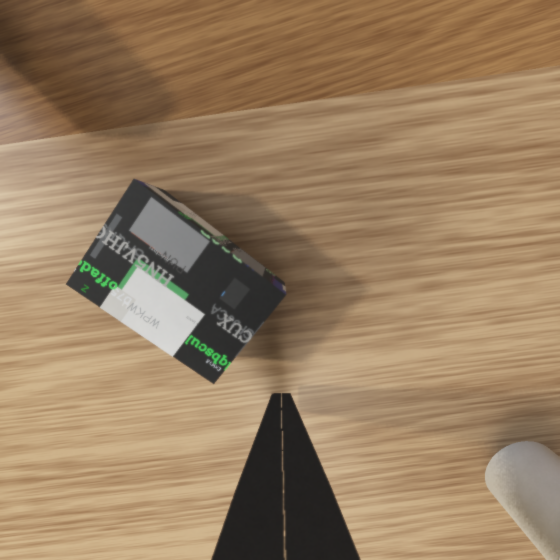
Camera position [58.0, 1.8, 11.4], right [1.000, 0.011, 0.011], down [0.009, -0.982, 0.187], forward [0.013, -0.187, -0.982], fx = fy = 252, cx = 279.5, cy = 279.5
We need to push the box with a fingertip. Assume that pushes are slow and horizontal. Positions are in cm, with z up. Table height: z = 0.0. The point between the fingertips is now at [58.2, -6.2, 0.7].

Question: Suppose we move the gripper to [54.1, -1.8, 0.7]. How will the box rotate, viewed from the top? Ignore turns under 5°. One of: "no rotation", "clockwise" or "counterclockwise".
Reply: clockwise
